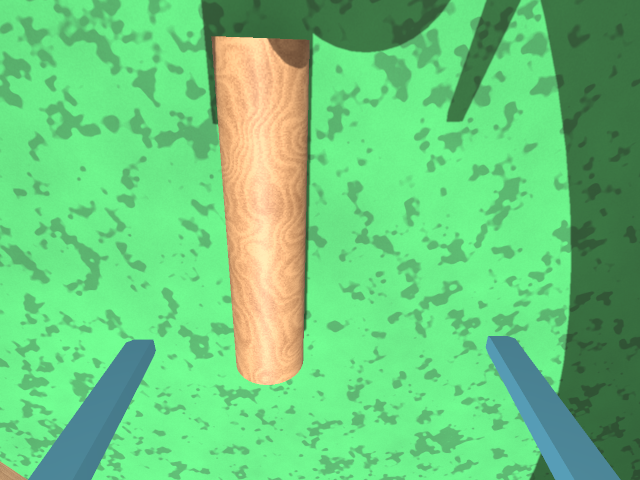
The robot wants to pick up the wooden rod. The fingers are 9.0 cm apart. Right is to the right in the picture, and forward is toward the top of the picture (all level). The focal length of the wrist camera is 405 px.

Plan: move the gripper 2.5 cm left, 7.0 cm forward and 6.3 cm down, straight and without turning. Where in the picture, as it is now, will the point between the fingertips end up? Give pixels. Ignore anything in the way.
(244, 53)

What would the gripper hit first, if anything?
Nothing

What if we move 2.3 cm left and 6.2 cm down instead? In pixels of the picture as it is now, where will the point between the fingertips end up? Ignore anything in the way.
(263, 241)

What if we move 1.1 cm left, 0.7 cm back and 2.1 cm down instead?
(287, 317)

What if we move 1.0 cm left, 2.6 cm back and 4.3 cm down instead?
(294, 322)

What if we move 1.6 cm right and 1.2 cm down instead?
(374, 315)
